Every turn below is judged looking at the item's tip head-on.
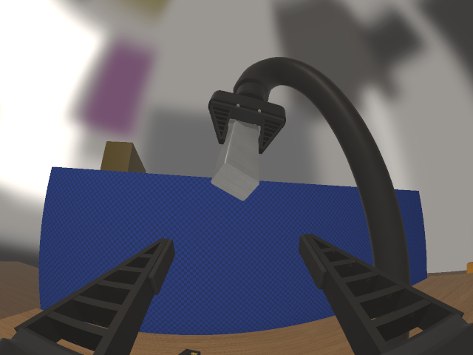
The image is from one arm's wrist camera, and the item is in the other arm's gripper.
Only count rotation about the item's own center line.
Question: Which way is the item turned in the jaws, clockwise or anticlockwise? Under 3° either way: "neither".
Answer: Clockwise
